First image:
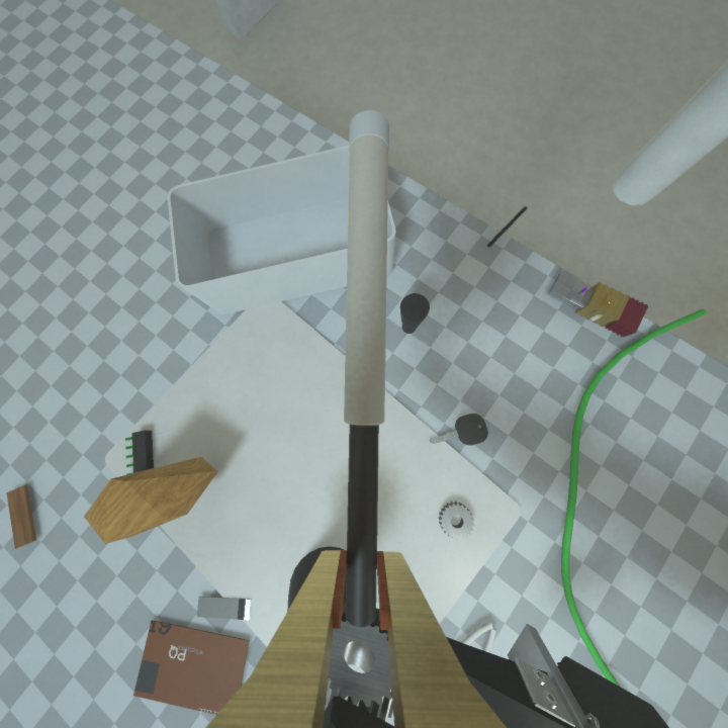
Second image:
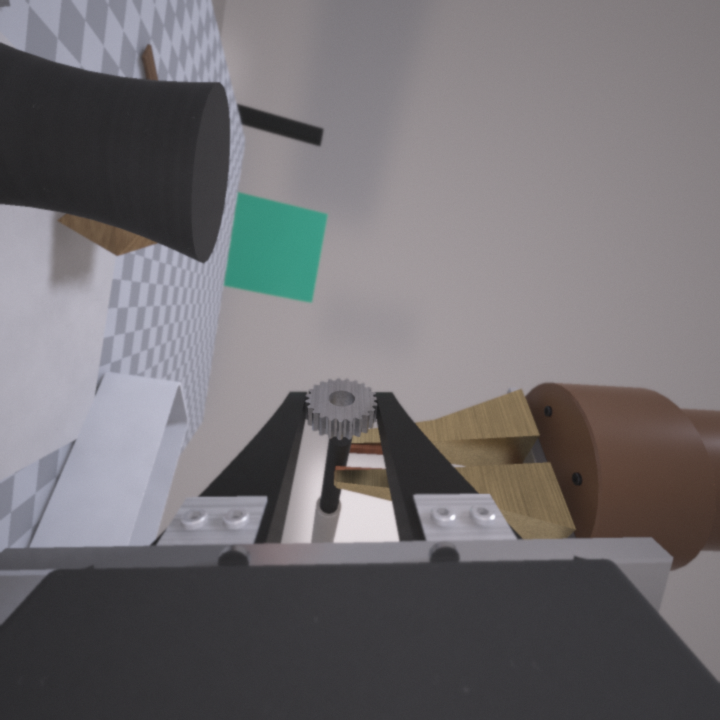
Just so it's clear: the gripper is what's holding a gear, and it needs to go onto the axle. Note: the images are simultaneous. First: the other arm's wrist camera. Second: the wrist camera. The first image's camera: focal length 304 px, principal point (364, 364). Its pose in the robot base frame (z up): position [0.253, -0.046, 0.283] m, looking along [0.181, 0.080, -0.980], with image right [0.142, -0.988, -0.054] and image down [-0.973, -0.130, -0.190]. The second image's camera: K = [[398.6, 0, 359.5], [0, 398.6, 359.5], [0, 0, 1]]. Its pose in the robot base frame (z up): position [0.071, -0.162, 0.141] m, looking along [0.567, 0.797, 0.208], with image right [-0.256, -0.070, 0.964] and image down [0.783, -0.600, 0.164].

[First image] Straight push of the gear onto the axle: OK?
No. Tilt the gear's rear end 12 degrees right and 5 degrees closer to the camera, pivoting on its leading end. Shift the gear 1 mm closer to the camera. Then slide it straight on.

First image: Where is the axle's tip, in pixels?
(360, 614)

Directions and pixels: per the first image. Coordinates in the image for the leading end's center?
(359, 655)

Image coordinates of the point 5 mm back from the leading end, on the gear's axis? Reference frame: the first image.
(355, 670)

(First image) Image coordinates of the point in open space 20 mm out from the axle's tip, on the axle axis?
(359, 681)

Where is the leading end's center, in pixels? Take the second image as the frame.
(341, 415)

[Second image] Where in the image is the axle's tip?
(340, 436)

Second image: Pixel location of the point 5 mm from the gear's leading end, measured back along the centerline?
(341, 405)

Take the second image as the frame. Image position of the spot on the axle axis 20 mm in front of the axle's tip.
(346, 405)

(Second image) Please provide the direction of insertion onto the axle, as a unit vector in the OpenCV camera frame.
[-0.14, 0.72, 0.68]

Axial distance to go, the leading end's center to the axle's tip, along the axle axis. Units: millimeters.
13 mm

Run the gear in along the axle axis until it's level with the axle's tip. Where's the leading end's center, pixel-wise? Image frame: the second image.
(337, 435)

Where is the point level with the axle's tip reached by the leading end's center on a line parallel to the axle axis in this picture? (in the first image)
(360, 611)

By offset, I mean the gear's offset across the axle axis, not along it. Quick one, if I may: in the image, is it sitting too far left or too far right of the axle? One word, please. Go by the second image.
left

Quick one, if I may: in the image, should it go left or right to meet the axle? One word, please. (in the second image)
right
